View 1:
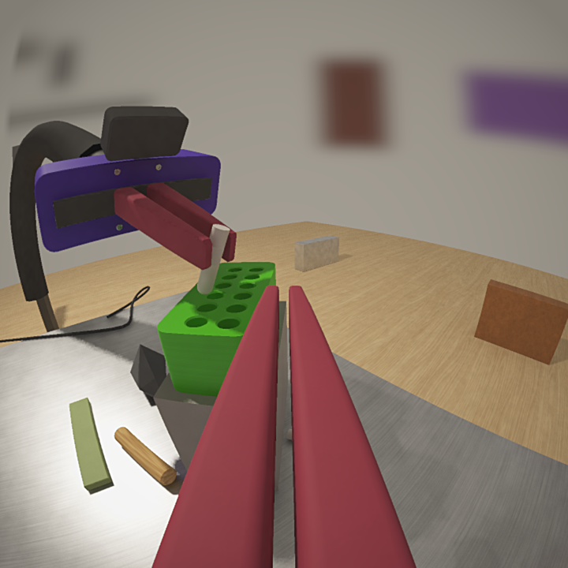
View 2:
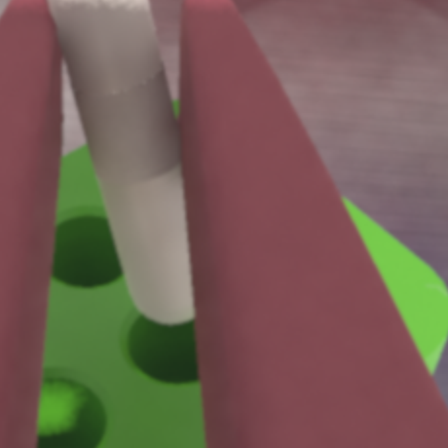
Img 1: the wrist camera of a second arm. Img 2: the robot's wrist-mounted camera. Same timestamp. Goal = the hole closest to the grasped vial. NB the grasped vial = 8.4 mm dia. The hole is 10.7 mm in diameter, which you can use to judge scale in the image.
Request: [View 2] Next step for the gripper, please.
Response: Tilt the grasped vial's top 13.9° to the right and 16.5° nearer to the camera, pivoting on its tip. Move the grasped vial 2 mm further from the camera. Then slide it straight in.
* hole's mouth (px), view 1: (206, 306)
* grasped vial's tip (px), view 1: (203, 293)
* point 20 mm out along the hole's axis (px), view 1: (202, 270)
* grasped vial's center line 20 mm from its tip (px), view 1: (212, 258)
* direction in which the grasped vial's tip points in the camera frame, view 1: [-0.34, 0.87, 0.36]
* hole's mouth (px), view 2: (177, 338)
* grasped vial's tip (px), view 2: (179, 313)
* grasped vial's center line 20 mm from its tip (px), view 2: (134, 143)
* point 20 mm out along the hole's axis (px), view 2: (183, 217)
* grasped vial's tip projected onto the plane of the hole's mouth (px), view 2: (177, 352)
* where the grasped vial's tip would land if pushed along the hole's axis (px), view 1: (205, 305)
